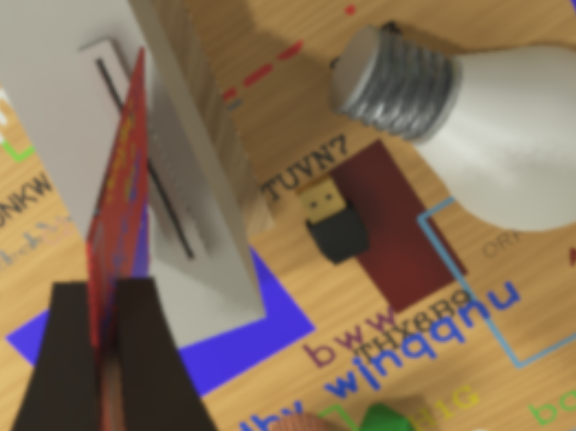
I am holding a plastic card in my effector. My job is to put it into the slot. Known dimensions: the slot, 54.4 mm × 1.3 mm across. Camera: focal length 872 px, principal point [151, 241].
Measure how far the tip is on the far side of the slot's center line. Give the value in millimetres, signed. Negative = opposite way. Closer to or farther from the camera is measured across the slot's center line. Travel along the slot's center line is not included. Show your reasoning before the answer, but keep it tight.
Tip at [145, 160], slot at [148, 165]
Gap along the axis ≈ 0.6 mm
Pushed straight in, it lands at [145, 159]
Its miss has a component of 5.3 px nearer to the camera
Scale that way ≈ 3.99 px/mm
Offset = 5.3 / 3.99 = 1.3 mm
So: -1.3
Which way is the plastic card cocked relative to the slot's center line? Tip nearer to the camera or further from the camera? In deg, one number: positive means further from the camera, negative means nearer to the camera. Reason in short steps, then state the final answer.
If it were straight, the plastic card would be seen about 23° from end-on
It's seen about 25° from end-on
Its back end leans 25 - 23 = 2° further from the camera, so its tip points nearer to the camera
So: -2
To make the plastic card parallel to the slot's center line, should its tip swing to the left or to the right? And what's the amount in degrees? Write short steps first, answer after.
Tip at [145, 160]
50 mm back along its center line: [124, 274]
If it were straight, that would be at [148, 270]
The difference has a component of 24.2 px to the left
At about 5.55 px/mm, that's 24.2 / 5.55 = 4.4 mm
Its back end leans asin(4.4 / 50) = 5° that way, so its tip points to the right
So: left, 5°
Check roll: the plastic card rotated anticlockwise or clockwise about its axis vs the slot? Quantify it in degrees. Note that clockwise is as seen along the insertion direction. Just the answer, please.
clockwise, 22°
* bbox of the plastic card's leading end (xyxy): [140, 52, 150, 257]
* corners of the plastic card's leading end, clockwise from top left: [140, 52], [144, 52], [150, 257], [146, 256]
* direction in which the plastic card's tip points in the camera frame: [0.07, -0.49, 0.87]
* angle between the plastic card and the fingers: 9°
